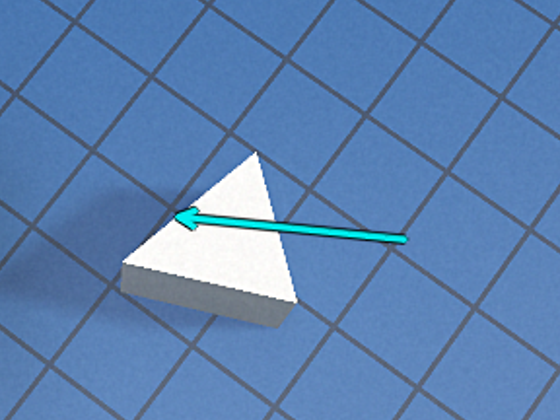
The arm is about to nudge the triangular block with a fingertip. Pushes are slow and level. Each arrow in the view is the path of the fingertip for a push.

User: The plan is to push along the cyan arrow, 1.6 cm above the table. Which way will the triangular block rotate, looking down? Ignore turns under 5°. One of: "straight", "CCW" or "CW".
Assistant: CCW
